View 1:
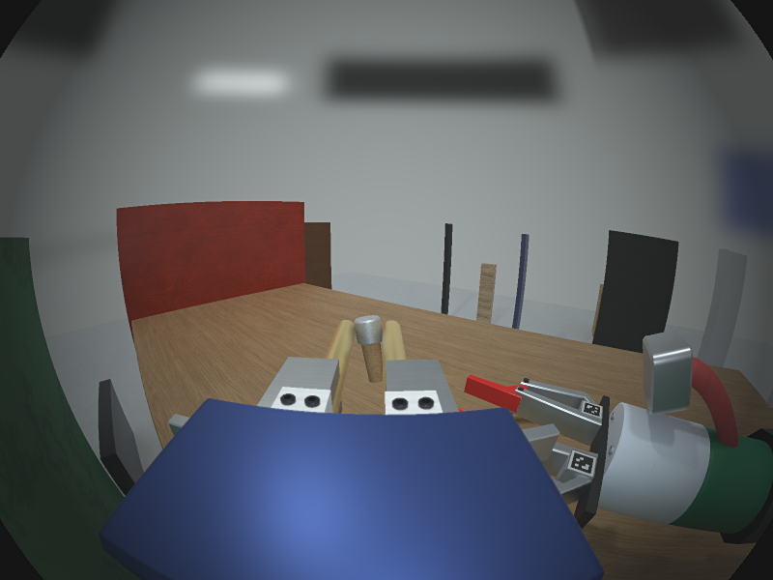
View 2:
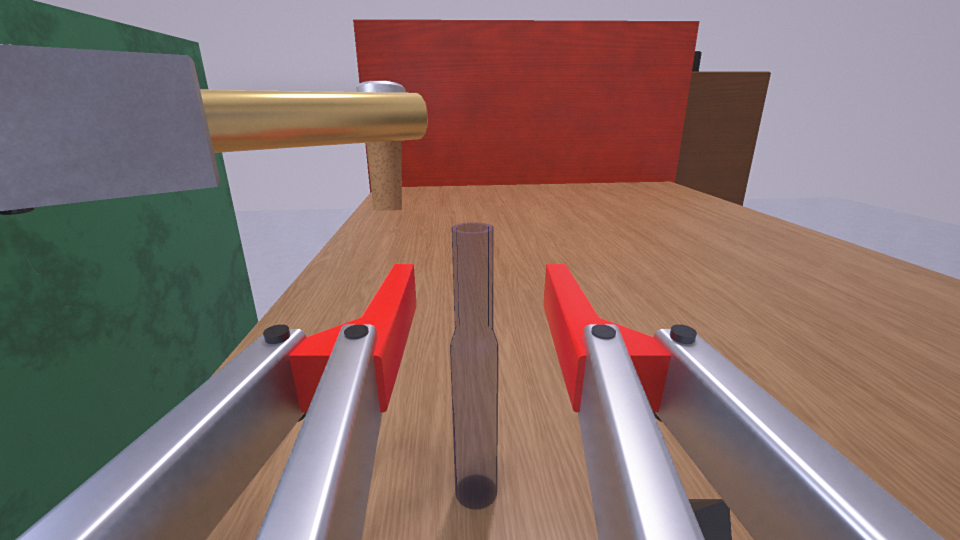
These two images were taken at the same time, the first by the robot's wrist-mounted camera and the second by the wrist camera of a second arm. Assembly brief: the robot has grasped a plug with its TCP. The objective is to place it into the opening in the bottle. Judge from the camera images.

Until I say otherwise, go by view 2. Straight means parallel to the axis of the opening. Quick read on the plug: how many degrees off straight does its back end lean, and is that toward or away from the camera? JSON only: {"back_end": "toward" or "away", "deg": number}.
{"back_end": "away", "deg": 11}
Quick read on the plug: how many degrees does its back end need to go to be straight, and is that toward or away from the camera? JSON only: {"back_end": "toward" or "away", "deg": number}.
{"back_end": "toward", "deg": 11}
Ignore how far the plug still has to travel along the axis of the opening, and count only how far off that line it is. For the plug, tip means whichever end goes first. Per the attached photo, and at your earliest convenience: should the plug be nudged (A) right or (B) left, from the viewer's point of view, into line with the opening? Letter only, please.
A
